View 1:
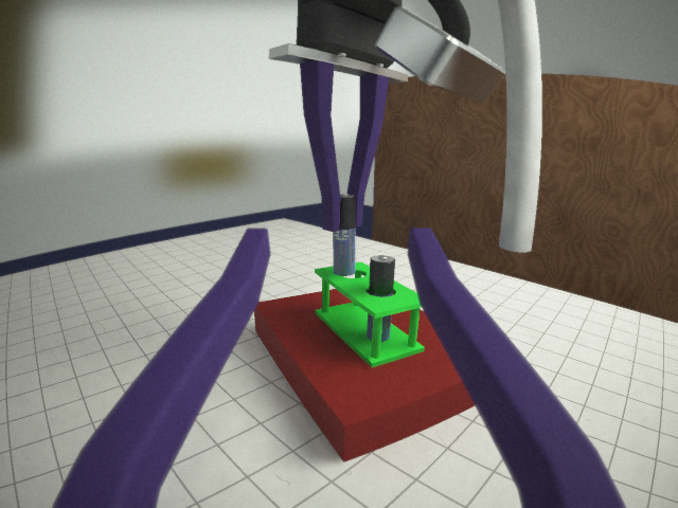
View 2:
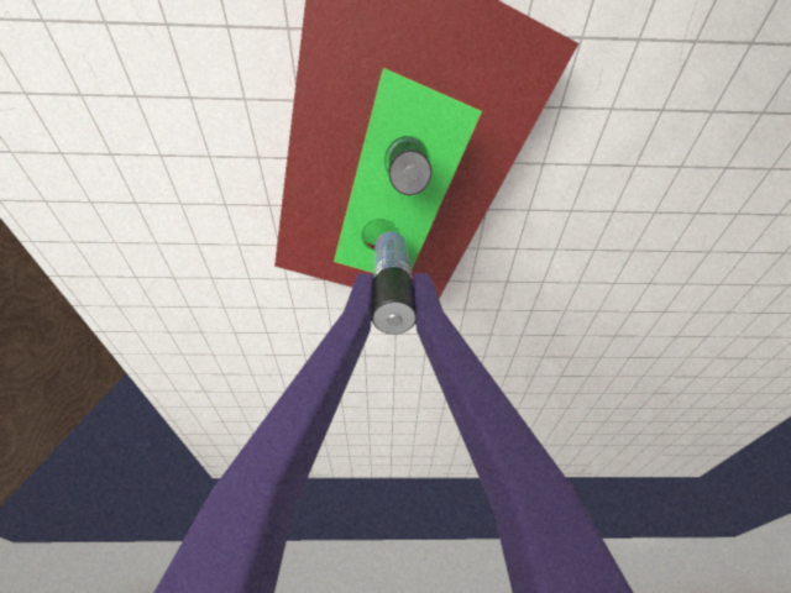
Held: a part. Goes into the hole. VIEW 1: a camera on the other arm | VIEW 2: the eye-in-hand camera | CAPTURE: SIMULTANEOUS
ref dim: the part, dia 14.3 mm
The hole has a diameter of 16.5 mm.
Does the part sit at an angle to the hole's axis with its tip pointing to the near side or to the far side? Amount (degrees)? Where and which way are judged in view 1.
0°
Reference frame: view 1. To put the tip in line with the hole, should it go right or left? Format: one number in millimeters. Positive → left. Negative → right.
-5.8
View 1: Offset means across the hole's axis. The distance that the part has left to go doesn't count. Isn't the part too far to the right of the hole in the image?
No
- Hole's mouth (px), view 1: [353, 273]
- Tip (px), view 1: [344, 272]
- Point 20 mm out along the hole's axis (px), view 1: [354, 243]
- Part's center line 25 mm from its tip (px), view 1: [344, 235]
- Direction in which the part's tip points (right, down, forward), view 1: [0.01, 0.96, 0.29]
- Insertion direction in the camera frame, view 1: [-0.02, 0.96, 0.29]
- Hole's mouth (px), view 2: [381, 237]
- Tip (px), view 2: [391, 245]
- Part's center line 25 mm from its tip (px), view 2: [392, 275]
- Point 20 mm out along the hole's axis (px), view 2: [379, 258]
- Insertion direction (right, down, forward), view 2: [-0.01, -0.58, 0.81]
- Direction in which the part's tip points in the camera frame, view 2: [-0.03, -0.59, 0.81]
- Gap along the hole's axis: 0.7 mm
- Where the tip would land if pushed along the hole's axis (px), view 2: [391, 245]
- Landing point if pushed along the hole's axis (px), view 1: [344, 273]
